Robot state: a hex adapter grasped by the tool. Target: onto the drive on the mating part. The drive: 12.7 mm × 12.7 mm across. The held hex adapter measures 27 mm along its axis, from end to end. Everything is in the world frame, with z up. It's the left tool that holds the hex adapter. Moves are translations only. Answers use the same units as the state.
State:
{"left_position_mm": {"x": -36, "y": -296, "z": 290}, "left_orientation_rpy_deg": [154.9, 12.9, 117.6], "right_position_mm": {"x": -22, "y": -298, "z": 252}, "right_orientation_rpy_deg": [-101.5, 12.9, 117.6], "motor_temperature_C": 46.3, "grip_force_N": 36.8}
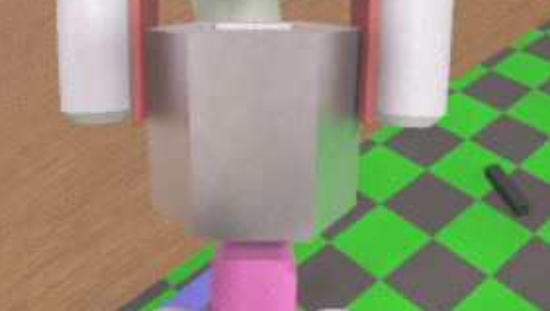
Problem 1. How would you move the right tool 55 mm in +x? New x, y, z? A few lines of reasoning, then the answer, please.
Now at {"x": -22, "y": -298, "z": 252}
Move by {"x": 55, "y": 0, "z": 0}
x: -22 + 55 = 33
y: -298 + 0 = -298
z: 252 + 0 = 252
So: {"x": 33, "y": -298, "z": 252}
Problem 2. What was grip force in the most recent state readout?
36.8 N
